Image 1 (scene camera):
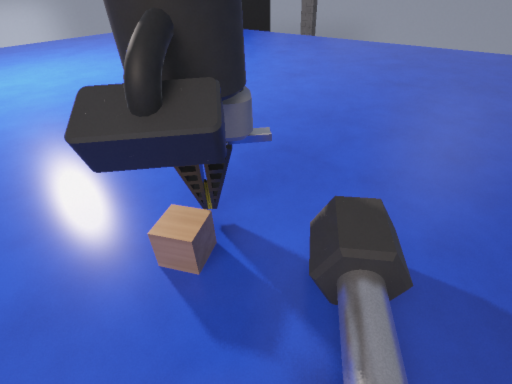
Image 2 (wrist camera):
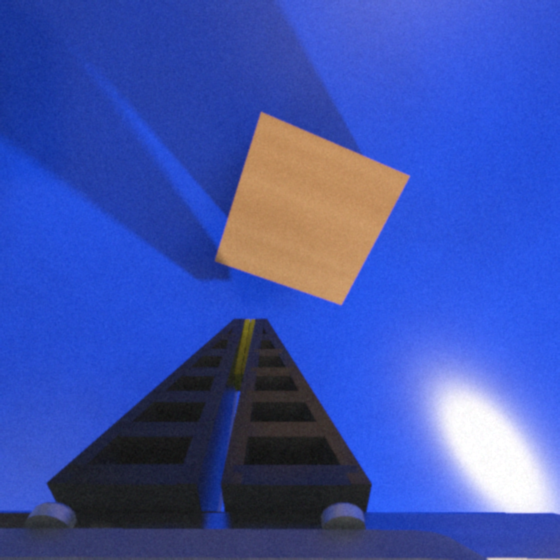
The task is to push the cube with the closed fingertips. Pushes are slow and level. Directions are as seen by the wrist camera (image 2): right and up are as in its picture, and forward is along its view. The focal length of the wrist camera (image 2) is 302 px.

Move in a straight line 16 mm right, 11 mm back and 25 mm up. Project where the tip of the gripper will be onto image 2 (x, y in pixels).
(303, 244)

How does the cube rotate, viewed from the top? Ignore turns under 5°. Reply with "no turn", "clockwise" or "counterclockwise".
counterclockwise
